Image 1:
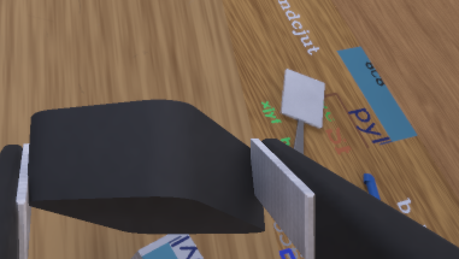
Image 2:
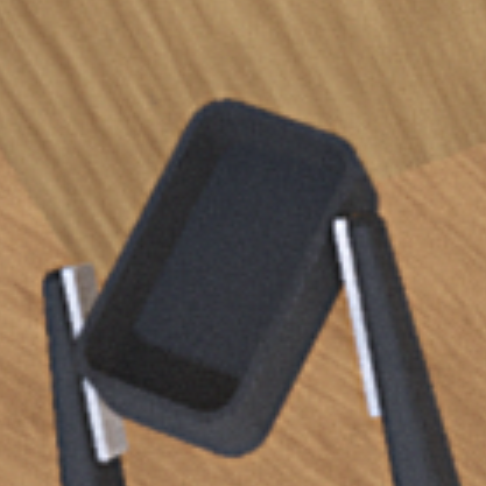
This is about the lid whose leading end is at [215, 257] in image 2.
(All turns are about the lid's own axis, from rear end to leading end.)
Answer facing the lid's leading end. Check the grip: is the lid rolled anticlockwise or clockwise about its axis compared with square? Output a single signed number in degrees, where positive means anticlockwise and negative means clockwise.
-28.9
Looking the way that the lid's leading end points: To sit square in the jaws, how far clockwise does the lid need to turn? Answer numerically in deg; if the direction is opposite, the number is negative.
28.9
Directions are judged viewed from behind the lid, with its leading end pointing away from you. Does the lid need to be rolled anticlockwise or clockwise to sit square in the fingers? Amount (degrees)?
Clockwise, 28.9°
